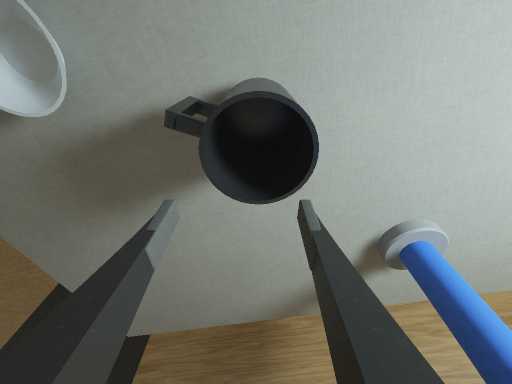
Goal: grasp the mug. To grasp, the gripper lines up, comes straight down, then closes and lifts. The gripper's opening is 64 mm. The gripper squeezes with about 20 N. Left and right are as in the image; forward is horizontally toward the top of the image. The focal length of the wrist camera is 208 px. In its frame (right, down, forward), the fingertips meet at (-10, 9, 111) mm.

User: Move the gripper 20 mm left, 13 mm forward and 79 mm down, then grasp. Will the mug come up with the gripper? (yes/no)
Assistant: yes

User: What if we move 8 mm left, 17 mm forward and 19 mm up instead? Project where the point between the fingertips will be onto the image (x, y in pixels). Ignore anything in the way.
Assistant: (213, 202)

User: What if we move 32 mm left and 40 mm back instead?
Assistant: (191, 258)

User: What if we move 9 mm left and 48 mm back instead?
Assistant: (227, 266)
